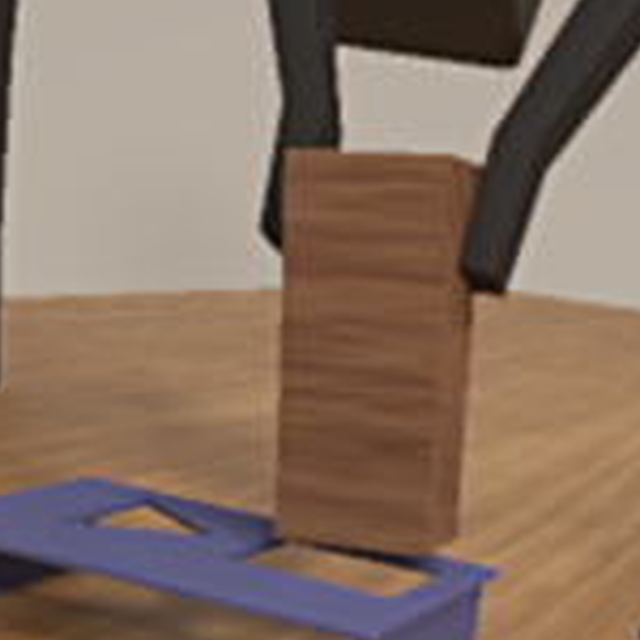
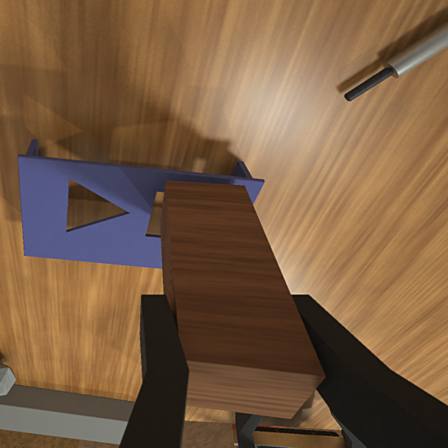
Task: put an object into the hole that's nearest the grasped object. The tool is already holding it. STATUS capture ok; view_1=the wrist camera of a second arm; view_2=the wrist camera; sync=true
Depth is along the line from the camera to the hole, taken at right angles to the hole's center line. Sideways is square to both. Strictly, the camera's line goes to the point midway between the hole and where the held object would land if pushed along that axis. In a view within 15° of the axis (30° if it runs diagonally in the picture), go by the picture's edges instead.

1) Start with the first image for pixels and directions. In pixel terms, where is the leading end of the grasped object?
[367, 539]

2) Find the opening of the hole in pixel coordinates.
[337, 564]

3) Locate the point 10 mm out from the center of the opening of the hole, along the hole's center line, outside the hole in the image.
[342, 520]

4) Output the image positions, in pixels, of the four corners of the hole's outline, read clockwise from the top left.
[223, 557], [291, 534], [446, 570], [389, 597]

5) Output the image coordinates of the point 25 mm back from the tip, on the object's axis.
[373, 427]

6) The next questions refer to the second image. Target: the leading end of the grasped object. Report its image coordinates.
[199, 205]

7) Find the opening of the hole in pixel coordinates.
[189, 219]

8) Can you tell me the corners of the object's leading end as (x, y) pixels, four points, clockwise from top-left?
[165, 180], [244, 185], [231, 228], [159, 222]

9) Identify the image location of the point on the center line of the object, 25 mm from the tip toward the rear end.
[207, 243]

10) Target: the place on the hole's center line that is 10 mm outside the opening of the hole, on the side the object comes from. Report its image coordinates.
[193, 233]

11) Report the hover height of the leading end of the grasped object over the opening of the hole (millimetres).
4

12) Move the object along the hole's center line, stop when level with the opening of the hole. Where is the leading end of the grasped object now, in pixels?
[198, 200]

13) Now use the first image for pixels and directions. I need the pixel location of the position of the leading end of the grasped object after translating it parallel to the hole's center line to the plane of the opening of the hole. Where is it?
[366, 554]

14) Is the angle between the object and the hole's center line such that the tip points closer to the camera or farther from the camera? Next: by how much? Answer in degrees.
3° closer

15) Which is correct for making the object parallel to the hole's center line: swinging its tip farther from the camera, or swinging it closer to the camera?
Farther

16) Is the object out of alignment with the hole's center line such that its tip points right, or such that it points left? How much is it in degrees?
4° right

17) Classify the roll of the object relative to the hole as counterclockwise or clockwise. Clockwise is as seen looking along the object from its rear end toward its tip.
Counterclockwise

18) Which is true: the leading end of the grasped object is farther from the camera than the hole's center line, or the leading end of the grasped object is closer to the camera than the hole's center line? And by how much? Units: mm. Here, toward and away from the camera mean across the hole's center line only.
12 mm farther

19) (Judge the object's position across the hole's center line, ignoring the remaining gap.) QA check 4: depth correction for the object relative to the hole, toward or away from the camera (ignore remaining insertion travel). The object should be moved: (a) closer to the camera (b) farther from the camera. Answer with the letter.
a
